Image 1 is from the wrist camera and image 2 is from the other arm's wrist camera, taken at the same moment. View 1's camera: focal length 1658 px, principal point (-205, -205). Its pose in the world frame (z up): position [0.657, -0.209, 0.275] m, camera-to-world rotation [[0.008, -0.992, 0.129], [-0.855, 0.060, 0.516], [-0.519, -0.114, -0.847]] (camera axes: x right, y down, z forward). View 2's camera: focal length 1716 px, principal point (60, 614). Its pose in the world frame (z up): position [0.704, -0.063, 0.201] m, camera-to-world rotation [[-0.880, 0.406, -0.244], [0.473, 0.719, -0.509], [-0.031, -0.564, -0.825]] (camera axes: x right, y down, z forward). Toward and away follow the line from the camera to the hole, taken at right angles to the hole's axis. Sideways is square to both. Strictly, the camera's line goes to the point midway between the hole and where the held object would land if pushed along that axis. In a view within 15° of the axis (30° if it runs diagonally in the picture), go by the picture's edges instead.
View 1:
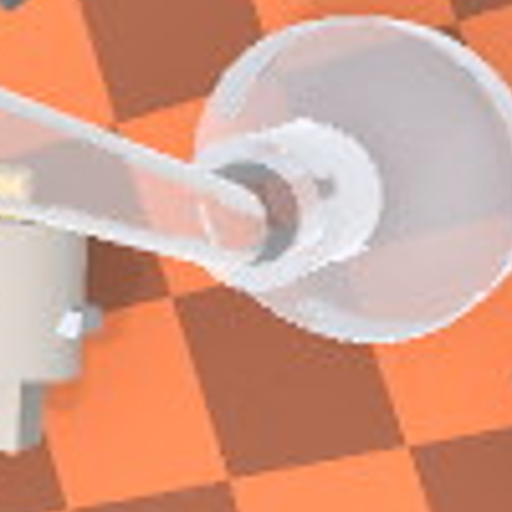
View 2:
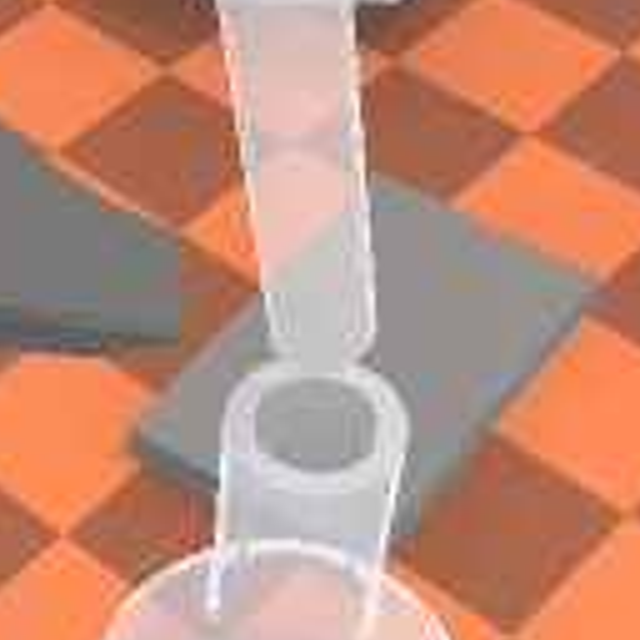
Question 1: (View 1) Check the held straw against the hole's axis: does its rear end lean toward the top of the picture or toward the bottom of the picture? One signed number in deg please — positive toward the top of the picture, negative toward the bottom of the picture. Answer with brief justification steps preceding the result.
Tip at (225, 225)
50 mm back along its center line: (58, 170)
If it were straight, that would be at (55, 285)
The difference has a component of 107.5 px toward the top of the picture
At about 11.73 px/mm, that's 107.5 / 11.73 = 9.2 mm
Its rear end leans asin(9.2 / 50) = 11° that way, so its tip points toward the bottom of the picture
Answer: 11
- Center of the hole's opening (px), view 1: (247, 213)
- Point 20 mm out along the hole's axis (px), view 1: (195, 231)
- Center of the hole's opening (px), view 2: (316, 423)
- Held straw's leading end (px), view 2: (323, 330)
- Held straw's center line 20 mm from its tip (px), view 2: (305, 180)
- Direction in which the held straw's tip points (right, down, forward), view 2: [0.20, 0.47, 0.86]
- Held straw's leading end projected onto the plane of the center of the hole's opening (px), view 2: (311, 417)
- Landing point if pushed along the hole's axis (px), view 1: (255, 214)
